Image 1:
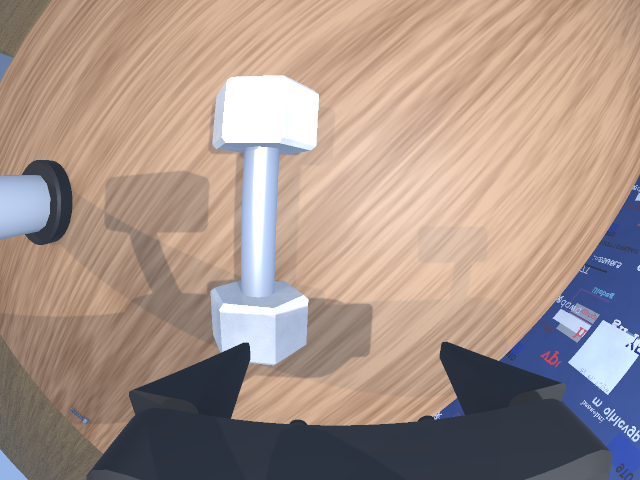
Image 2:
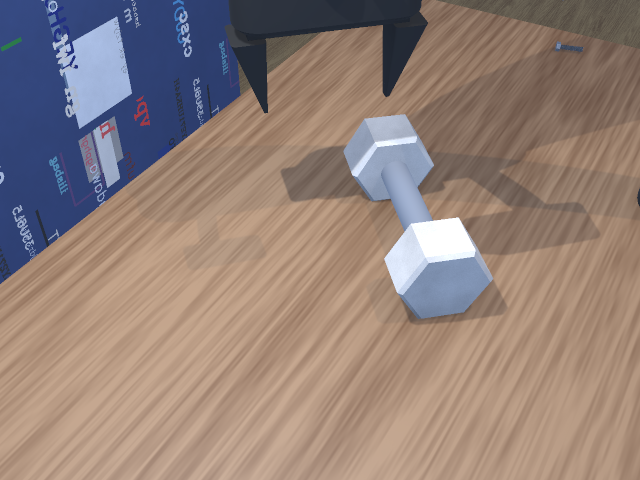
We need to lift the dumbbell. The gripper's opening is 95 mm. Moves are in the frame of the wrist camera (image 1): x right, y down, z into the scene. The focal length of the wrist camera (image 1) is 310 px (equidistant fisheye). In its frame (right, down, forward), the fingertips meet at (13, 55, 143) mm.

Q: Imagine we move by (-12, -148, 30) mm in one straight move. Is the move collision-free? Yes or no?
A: No
